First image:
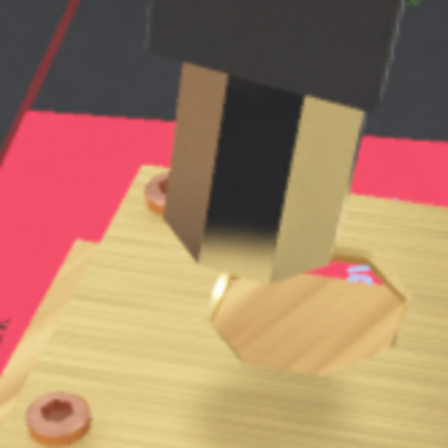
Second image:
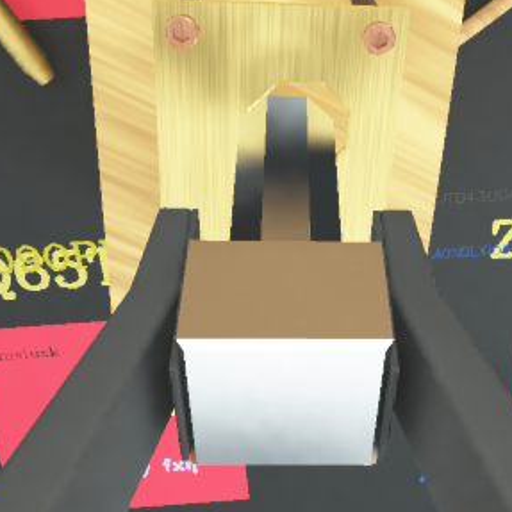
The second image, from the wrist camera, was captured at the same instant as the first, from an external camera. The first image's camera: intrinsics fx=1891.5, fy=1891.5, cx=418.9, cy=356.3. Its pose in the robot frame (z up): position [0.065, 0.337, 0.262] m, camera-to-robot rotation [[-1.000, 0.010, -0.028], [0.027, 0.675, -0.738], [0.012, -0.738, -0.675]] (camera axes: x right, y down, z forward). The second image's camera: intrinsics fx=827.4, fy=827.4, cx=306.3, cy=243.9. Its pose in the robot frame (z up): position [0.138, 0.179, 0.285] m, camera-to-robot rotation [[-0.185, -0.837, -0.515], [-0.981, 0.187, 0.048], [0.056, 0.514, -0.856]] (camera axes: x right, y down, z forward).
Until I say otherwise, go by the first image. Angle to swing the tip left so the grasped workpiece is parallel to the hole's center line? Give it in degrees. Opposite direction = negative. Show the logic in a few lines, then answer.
Tip at (253, 223)
10 mm back along its center line: (267, 149)
If it were straight, that would be at (249, 143)
The difference has a component of 17.8 px right
At about 10.25 px/mm, that's 17.8 / 10.25 = 1.7 mm
Its rear end leans asin(1.7 / 10) = 10° that way, so its tip points left
=> -10

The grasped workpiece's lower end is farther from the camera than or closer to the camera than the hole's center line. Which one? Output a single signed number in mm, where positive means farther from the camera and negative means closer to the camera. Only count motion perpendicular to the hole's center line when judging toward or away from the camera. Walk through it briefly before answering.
The first image: tip at (253, 223), hole at (308, 304)
The second image: tip at (286, 134), hole at (299, 129)
Let g be the gap along the axis, d the offset away from the first image's camera, and s the offset to the right in the first image
s ≈ -5.3 mm
In the first image it looks 8.4 mm out along the axis: 0.76 g + 0.65 d + 0.01 s = 8.4
In the second image it looks -2.5 mm across the axis (right is positive): 0.99 d + 0.13 s = -2.5
Solving: g = 12.7 mm, d = -1.8 mm
=> -1.8
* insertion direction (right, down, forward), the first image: [-0.01, 0.74, 0.67]
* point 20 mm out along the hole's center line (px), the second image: (304, 173)
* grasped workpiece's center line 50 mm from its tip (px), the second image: (284, 333)
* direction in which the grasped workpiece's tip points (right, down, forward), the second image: [-0.01, -0.67, 0.74]
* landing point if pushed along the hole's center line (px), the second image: (284, 108)
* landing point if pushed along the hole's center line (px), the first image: (259, 318)
